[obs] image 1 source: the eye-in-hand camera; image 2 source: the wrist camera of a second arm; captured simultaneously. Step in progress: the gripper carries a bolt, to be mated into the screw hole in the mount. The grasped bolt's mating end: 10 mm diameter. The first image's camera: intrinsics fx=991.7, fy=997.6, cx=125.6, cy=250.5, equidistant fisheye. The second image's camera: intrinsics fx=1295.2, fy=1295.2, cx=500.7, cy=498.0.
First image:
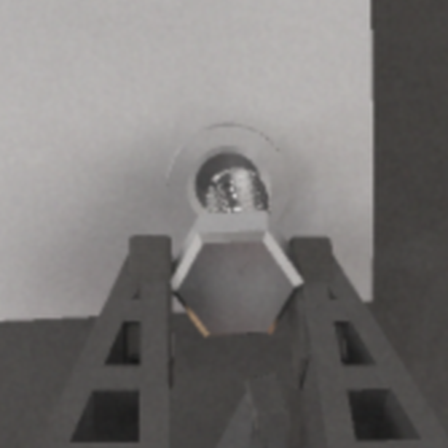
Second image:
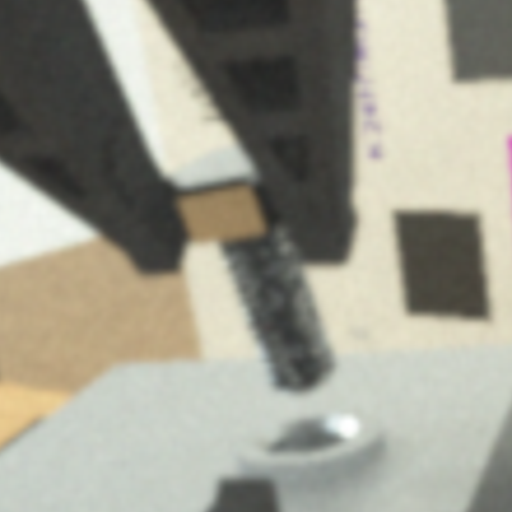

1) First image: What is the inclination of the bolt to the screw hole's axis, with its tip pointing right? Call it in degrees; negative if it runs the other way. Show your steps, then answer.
Tip at (237, 196)
30 mm back along its center line: (235, 287)
If it were straight, that would be at (258, 250)
The difference has a component of 21.1 px left
At about 7.59 px/mm, that's 21.1 / 7.59 = 2.8 mm
Its back end leans asin(2.8 / 30) = 5° that way, so its tip points right
Answer: 5

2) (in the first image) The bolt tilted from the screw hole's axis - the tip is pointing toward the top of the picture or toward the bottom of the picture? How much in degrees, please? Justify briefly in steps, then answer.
Tip at (237, 196)
30 mm back along its center line: (235, 287)
If it were straight, that would be at (258, 250)
The difference has a component of 38.8 px toward the bottom of the picture
At about 7.33 px/mm, that's 38.8 / 7.33 = 5.3 mm
Its back end leans asin(5.3 / 30) = 10° that way, so its tip points toward the top of the picture
Answer: up, 10°
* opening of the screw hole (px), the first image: (228, 186)
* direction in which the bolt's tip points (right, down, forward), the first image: [0.11, -0.45, 0.89]
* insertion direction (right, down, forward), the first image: [0.02, -0.29, 0.96]
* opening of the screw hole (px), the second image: (307, 435)
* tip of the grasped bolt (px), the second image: (304, 378)
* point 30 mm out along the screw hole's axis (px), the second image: (269, 213)
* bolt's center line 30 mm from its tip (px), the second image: (228, 163)
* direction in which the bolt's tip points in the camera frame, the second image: [0.22, 0.82, 0.52]
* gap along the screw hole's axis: 7.9 mm
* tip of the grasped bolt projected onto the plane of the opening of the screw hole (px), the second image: (313, 434)
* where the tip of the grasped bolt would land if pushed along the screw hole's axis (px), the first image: (233, 184)

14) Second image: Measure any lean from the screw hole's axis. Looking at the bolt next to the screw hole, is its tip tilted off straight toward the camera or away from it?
Its tip is tilted off away from the camera.

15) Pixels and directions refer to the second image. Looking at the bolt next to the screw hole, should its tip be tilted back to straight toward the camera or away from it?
Its tip should be tilted back toward the camera.
